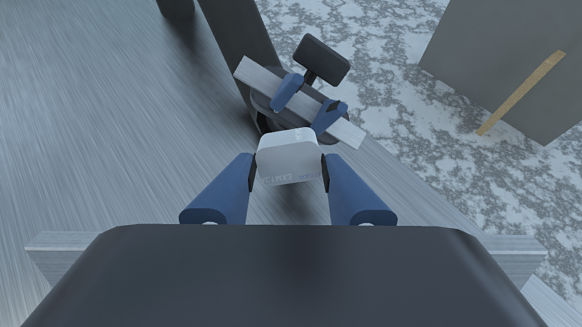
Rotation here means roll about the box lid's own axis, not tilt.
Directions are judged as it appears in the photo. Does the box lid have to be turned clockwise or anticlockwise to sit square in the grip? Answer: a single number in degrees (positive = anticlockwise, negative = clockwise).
-10
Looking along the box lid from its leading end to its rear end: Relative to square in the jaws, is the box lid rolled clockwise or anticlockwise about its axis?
Clockwise
